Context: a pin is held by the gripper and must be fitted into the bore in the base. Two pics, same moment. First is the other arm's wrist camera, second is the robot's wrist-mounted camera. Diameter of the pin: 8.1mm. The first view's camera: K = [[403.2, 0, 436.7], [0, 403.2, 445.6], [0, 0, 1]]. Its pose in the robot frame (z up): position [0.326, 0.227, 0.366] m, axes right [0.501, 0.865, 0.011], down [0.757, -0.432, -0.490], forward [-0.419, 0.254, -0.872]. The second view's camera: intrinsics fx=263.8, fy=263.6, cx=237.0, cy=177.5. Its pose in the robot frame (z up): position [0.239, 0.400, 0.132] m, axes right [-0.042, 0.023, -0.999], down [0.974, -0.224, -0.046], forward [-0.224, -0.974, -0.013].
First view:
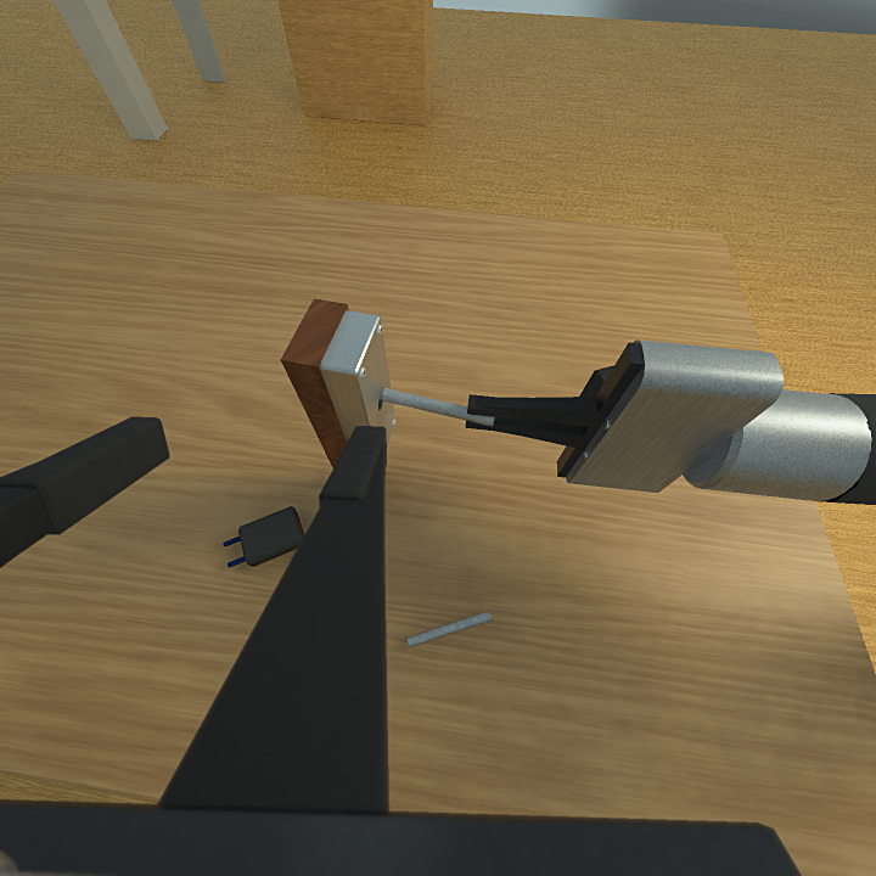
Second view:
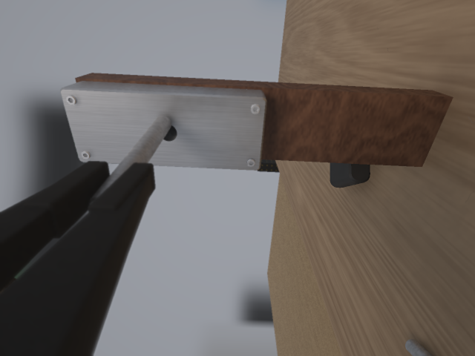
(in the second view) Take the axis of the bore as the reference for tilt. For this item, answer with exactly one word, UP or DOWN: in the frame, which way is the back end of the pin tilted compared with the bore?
DOWN

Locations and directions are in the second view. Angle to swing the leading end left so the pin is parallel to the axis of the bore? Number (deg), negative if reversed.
1

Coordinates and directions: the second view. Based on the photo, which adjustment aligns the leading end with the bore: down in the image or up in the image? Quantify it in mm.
down, 5.4 mm

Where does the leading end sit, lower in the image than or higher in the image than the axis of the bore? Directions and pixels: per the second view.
higher
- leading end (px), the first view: [383, 394]
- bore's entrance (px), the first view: [380, 402]
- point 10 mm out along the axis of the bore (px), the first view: [396, 405]
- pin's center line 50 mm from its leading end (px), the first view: [463, 412]
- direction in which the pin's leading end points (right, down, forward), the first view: [-0.96, -0.24, 0.14]
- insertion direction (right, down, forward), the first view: [-0.98, -0.20, 0.10]
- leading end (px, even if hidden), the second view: [163, 122]
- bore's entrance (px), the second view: [167, 132]
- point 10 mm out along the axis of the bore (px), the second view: [163, 139]
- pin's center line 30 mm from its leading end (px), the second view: [144, 149]
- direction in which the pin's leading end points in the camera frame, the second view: [0.03, -0.54, 0.84]
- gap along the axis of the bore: 0.3 mm
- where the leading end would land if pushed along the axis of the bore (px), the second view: [163, 122]
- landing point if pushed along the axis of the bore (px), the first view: [382, 394]

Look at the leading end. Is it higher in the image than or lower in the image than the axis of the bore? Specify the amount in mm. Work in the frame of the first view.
higher, 5.3 mm

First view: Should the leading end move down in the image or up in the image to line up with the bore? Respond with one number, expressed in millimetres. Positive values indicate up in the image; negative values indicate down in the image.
-5.3
